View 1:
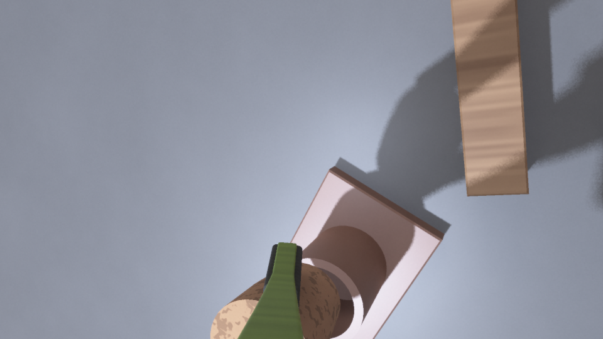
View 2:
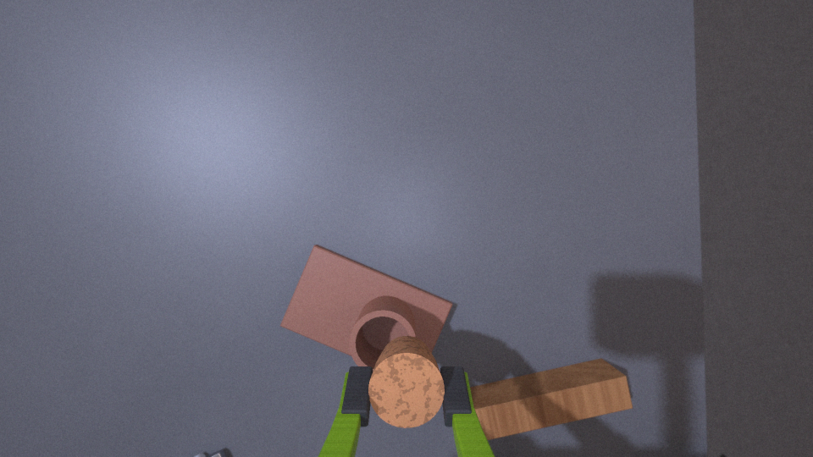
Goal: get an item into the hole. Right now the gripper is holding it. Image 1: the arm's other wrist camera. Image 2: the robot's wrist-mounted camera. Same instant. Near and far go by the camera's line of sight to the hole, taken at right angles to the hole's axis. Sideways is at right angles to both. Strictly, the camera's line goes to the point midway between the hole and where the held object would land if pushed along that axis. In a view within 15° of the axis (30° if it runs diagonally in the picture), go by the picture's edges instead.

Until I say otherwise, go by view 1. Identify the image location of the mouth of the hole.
(316, 303)
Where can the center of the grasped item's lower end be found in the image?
(304, 297)
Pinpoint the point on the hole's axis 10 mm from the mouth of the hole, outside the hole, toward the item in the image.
(305, 318)
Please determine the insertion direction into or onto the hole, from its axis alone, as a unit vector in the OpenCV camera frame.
[0.39, -0.20, 0.90]
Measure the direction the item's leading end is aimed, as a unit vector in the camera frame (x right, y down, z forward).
[0.39, -0.20, 0.90]
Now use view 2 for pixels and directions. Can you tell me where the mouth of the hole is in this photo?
(382, 343)
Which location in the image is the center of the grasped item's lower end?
(406, 361)
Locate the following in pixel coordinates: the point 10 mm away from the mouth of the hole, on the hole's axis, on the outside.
(381, 350)
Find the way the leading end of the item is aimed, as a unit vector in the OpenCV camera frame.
[0.00, -0.03, 1.00]
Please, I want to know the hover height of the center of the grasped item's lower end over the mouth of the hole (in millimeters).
17.1
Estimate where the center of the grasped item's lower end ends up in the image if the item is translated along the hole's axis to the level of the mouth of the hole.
(406, 347)
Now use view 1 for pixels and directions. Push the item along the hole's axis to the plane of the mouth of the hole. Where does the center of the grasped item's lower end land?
(324, 273)
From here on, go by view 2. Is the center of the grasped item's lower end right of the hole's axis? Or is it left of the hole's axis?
Right
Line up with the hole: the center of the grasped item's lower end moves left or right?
Left
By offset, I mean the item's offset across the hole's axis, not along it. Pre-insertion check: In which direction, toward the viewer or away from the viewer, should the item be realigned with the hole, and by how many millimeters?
Toward the viewer, 0.8 mm
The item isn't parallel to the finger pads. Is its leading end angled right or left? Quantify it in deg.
0 degrees
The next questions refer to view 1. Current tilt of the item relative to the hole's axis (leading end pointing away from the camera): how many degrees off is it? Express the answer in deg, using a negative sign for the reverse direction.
0
